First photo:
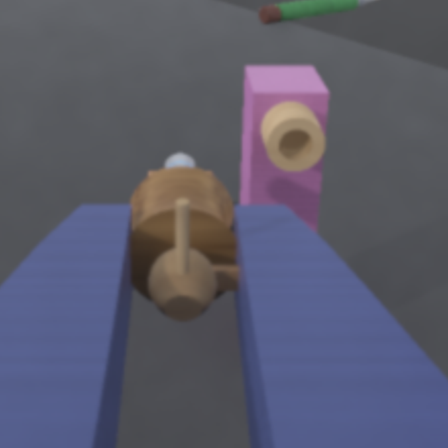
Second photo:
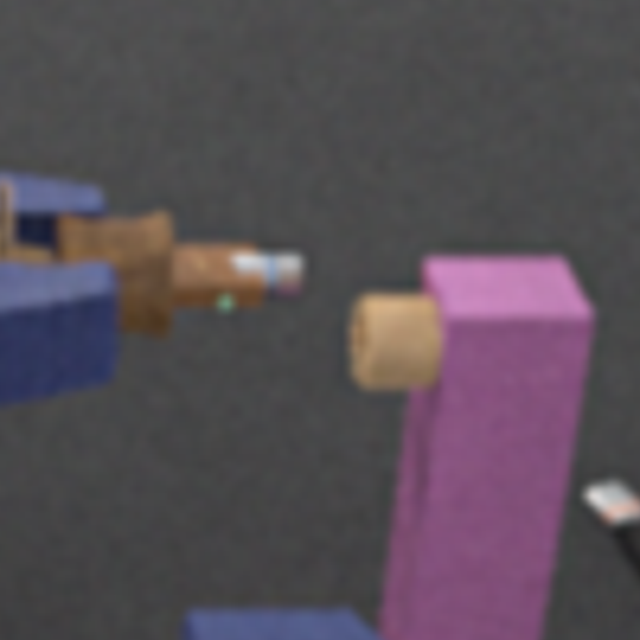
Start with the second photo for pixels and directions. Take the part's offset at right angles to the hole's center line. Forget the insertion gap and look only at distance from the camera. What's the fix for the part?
Move it toward the camera.
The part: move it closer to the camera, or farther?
Closer
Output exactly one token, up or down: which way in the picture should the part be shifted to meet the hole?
down
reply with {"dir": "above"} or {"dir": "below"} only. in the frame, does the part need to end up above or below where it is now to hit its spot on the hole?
{"dir": "below"}
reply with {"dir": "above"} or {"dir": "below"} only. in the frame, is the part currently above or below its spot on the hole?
{"dir": "above"}
